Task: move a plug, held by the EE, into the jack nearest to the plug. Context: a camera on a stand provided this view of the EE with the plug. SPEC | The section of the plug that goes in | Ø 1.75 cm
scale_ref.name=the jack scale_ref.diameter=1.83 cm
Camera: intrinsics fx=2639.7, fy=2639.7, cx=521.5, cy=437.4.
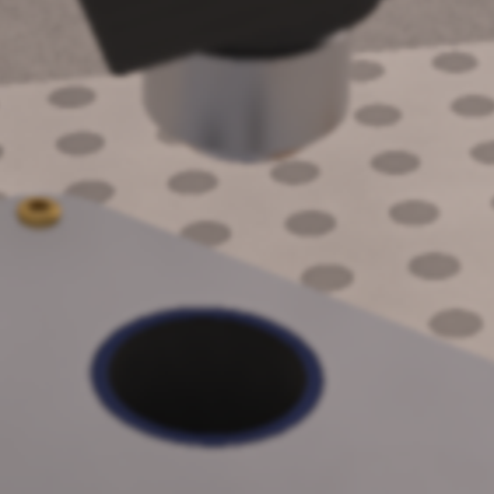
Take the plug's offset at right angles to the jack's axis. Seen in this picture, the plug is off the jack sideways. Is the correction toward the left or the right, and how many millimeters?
Toward the left, 2 mm
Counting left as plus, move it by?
2 mm
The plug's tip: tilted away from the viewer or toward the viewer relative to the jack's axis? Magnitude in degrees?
1° away
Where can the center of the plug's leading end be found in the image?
(245, 124)
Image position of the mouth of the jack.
(208, 374)
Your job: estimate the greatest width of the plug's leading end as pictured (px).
143
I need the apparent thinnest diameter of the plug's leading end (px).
77
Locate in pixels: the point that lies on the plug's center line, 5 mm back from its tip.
(246, 73)
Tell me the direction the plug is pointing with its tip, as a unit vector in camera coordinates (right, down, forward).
[-0.08, 0.78, 0.62]
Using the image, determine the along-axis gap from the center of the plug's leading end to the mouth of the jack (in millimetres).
27
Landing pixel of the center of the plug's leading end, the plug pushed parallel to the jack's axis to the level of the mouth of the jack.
(232, 375)
